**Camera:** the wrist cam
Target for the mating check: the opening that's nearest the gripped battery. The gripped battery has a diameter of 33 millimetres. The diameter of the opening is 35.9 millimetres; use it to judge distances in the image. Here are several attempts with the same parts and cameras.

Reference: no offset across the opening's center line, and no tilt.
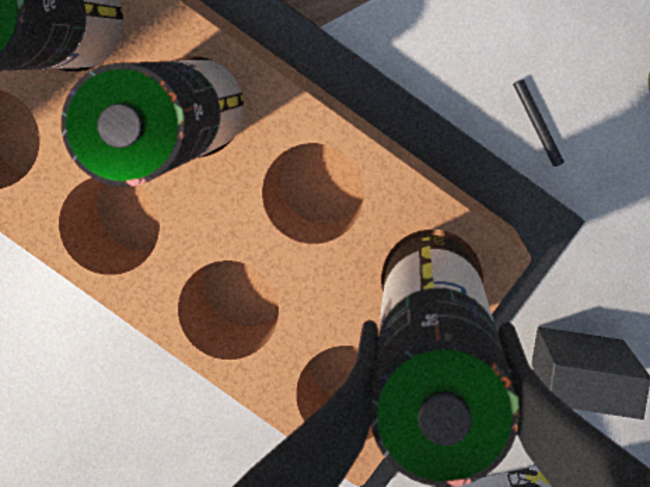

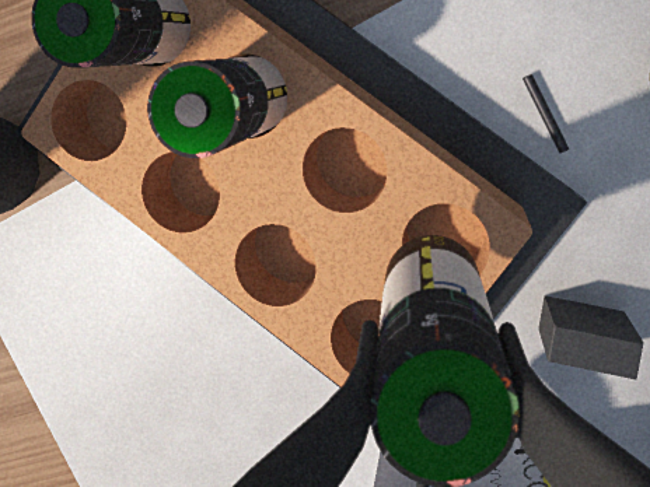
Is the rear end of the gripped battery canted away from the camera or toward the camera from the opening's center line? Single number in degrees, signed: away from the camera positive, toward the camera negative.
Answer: -1

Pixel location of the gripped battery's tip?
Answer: (432, 281)

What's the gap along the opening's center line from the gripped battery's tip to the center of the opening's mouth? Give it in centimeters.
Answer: 2.84 cm

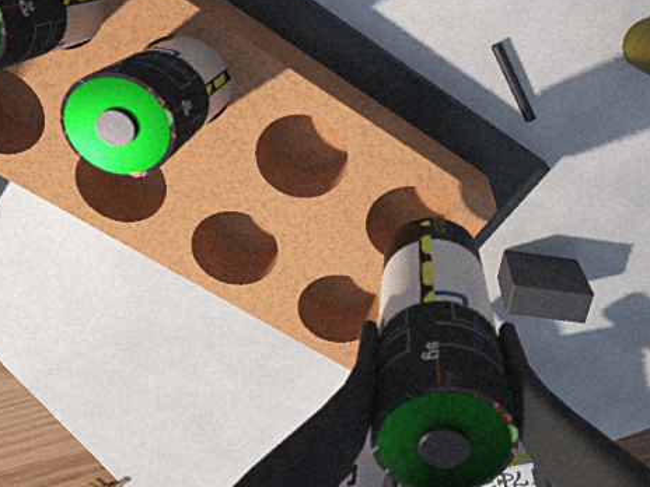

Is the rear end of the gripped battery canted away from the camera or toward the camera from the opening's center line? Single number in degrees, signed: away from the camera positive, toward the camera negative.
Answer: 0

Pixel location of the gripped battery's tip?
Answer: (431, 258)

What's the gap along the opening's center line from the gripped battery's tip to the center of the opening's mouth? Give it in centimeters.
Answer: 2.65 cm
